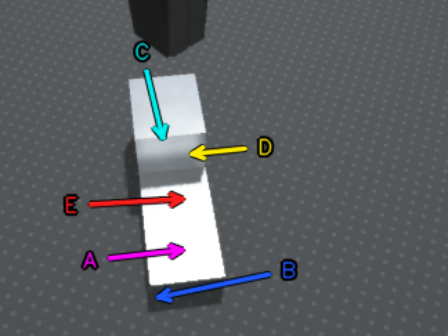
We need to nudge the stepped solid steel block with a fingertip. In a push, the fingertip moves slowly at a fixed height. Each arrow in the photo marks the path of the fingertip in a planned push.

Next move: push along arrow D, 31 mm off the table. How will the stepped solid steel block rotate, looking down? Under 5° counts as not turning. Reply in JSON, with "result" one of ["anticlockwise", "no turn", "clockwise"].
{"result": "no turn"}
